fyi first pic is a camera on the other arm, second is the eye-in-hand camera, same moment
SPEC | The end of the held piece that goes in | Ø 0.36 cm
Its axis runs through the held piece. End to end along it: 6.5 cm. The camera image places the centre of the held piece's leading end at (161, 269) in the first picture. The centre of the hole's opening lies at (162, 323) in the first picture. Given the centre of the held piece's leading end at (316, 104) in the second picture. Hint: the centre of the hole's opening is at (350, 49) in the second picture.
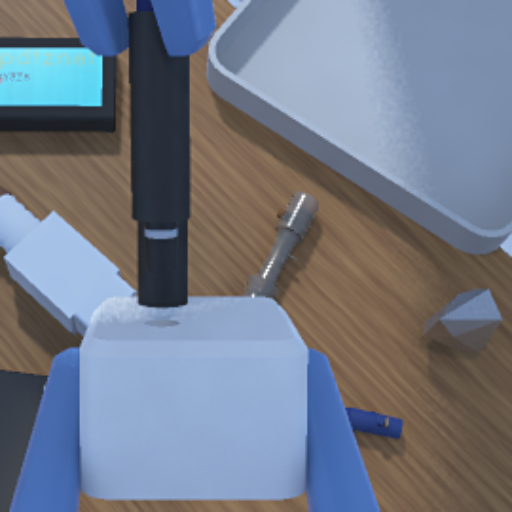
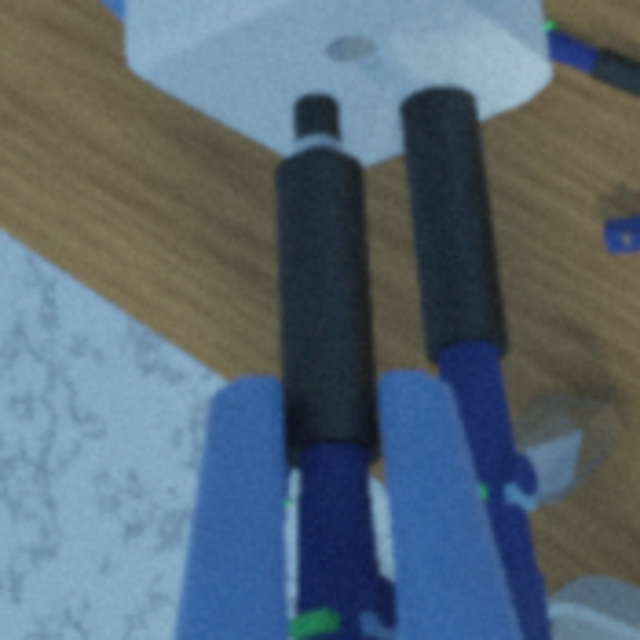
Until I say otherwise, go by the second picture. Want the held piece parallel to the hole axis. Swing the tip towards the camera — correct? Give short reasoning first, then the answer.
If it were straight, the held piece would be seen about 60° from end-on
It's seen about 57° from end-on
Its tail end leans 60 - 57 = 3° towards the camera, so its tip points away from the camera
Final answer: Yes
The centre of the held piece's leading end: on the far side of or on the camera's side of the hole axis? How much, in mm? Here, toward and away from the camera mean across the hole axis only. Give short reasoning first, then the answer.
The second picture: tip at (316, 104), hole at (350, 49)
The first picture: tip at (161, 269), hole at (162, 323)
Let g be the gap along the axis, d the offset away from the second picture's camera, and s the offset to the right in the second picture
s ≈ -3.1 mm
In the second picture it looks 4.0 mm out along the axis: 0.86 g + 0.52 d + 0.01 s = 4.0
In the first picture it looks 0.0 mm across the axis (right is positive): 0.57 d - 0.82 s = 0.0
Solving: g = 7.4 mm, d = -4.5 mm
Final answer: Camera's side, 4.5 mm
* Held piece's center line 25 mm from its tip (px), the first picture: (159, 50)
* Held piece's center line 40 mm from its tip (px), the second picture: (339, 611)
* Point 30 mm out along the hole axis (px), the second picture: (383, 395)
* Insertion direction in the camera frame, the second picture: [-0.07, -0.87, 0.49]
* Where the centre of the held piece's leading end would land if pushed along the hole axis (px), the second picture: (309, 23)
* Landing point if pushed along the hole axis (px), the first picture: (161, 333)
